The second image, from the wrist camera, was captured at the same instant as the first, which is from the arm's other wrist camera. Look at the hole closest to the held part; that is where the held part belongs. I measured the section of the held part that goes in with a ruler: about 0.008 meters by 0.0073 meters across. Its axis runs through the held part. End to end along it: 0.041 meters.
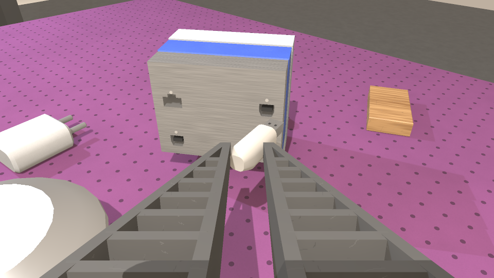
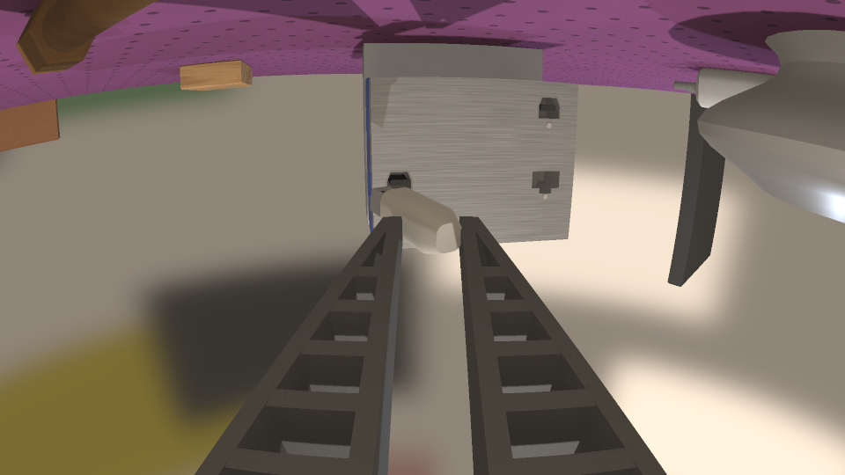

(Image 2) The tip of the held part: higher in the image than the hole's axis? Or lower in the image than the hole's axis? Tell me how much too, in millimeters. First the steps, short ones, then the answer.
Leading end at (381, 197), hole at (399, 183)
Gap along the axis ≈ 17.8 mm
Pushed straight in, it lands at (377, 186)
Its miss has a component of 2.8 px toward the bottom of the picture
Scale that way ≈ 2.68 px/mm
Offset = 2.8 / 2.68 = 1.0 mm
=> 1.0 mm lower
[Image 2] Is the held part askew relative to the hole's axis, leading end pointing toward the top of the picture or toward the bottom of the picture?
up
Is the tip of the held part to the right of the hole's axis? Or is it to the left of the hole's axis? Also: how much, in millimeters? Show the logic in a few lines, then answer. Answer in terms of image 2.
Leading end at (381, 197), hole at (399, 183)
Gap along the axis ≈ 17.8 mm
Pushed straight in, it lands at (377, 186)
Its miss has a component of 21.6 px left
Scale that way ≈ 2.73 px/mm
Offset = 21.6 / 2.73 = 7.9 mm
=> 7.9 mm left
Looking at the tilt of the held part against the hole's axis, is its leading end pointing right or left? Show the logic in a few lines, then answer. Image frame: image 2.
Leading end at (381, 197)
30 mm back along its center line: (426, 224)
If it were straight, that would be at (388, 223)
The difference has a component of 39.0 px right
At about 3.71 px/mm, that's 39.0 / 3.71 = 10.5 mm
Its rear end leans asin(10.5 / 30) = 20° that way, so its leading end points left
=> left
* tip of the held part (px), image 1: (276, 126)
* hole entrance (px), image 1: (266, 110)
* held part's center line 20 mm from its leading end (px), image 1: (259, 142)
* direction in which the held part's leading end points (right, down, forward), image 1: [0.51, -0.44, 0.74]
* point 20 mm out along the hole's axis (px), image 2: (405, 195)
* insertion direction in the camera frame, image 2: [-0.17, -0.32, 0.93]
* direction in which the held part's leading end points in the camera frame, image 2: [-0.51, -0.32, 0.80]
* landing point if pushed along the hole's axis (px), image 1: (280, 110)
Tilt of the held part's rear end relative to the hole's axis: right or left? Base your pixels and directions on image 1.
left
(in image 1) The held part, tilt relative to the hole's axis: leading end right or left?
right
